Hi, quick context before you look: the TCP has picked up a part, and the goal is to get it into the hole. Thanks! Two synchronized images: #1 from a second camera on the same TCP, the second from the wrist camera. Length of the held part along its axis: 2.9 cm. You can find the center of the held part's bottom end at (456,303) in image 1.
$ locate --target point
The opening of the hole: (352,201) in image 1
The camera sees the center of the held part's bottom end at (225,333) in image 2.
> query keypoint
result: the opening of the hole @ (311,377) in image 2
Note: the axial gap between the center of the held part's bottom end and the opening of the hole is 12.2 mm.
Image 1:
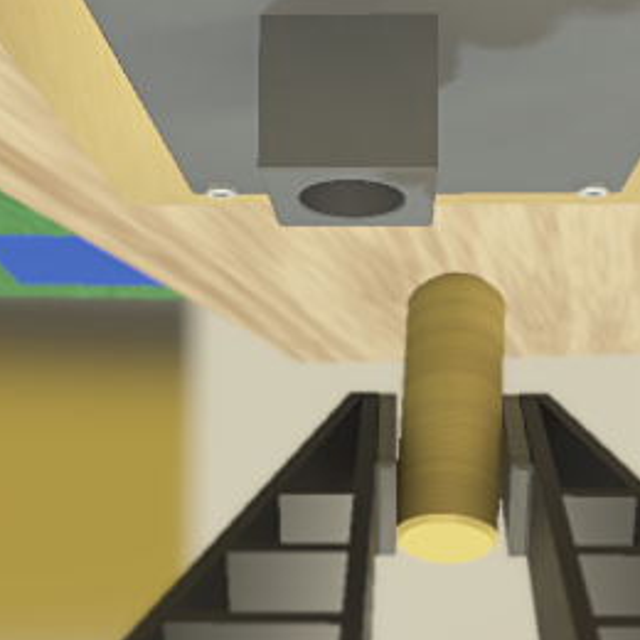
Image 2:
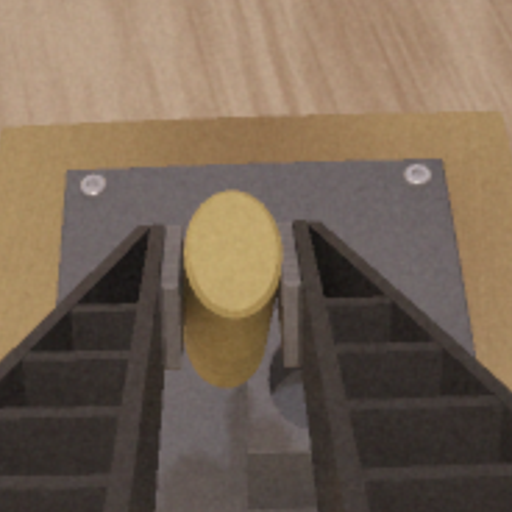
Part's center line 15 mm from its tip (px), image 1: (451,421)
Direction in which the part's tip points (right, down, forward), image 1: [0.06, -0.93, 0.35]
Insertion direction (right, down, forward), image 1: [0.00, -1.00, 0.07]
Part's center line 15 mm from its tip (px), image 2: (229,295)
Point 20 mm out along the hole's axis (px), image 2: (316,294)
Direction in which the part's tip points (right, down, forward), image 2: [0.02, 0.33, 0.94]
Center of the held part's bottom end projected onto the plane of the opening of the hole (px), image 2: (227,382)
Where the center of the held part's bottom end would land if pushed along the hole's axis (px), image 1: (456,200)

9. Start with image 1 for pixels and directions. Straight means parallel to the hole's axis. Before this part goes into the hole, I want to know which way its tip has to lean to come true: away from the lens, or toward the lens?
Toward the lens

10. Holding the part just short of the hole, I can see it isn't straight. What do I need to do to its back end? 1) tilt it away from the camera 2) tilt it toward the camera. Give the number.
1

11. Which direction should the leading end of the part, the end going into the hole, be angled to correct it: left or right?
left

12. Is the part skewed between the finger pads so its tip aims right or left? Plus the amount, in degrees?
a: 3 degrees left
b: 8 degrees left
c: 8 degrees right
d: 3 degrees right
d

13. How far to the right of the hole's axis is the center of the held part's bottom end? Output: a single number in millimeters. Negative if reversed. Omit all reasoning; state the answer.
12.3

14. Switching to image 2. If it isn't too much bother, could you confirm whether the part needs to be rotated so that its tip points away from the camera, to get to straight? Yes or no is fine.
No
